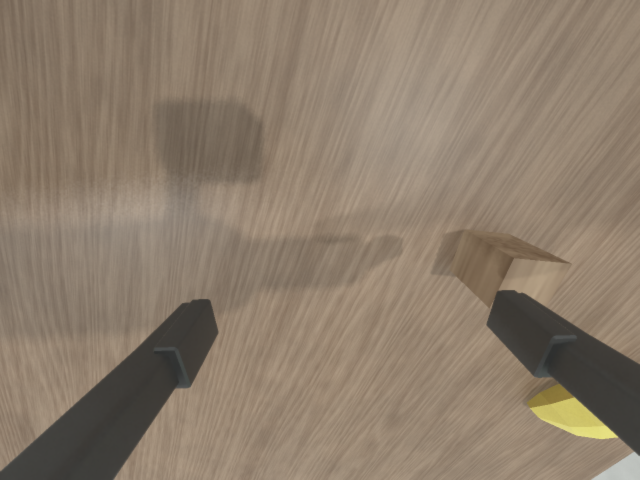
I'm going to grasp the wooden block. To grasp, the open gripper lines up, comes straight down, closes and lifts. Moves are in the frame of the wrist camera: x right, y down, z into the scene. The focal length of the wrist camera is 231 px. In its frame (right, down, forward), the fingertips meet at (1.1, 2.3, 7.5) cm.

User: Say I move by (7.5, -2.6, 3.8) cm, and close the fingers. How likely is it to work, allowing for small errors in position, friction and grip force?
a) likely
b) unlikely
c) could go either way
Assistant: c

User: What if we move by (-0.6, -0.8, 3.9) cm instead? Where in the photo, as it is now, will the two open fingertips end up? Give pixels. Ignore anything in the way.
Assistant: (238, 273) and (418, 268)

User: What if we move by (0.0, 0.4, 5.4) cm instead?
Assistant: (259, 291) and (418, 286)
